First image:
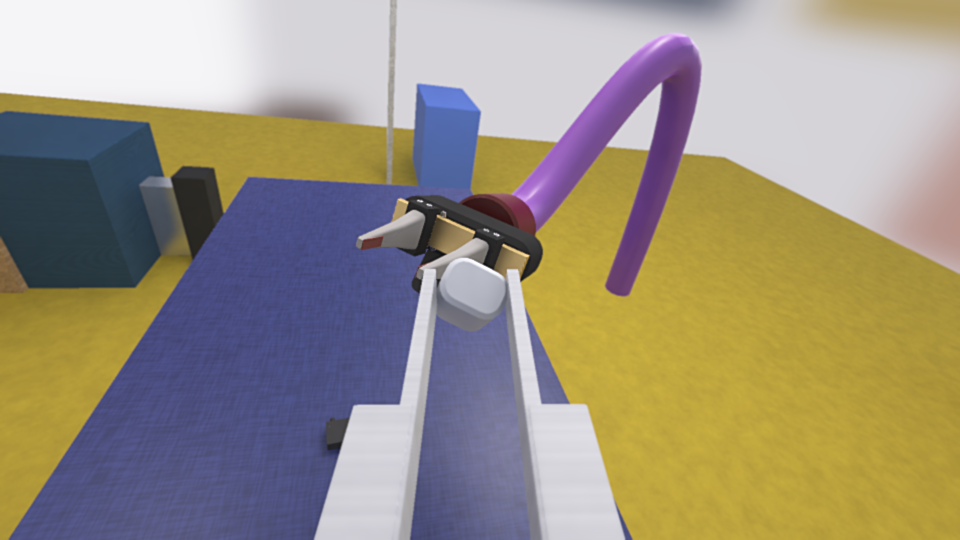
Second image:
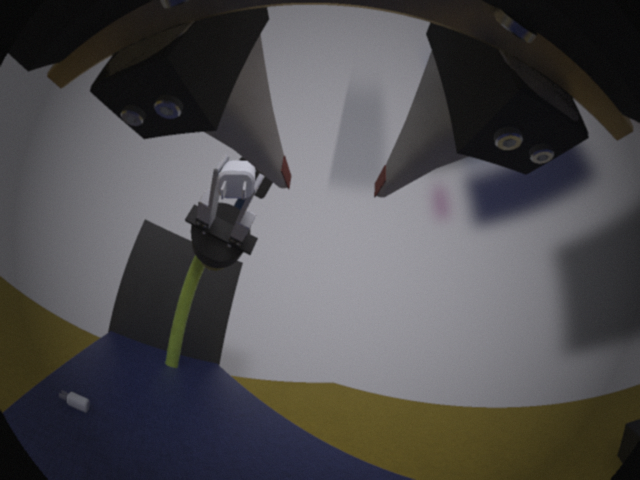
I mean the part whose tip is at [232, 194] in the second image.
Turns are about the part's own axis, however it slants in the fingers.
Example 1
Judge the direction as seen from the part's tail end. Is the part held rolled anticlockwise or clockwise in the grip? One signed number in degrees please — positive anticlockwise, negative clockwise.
-25.0
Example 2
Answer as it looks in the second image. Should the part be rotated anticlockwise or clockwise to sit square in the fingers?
Clockwise
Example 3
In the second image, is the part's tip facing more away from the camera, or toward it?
Toward
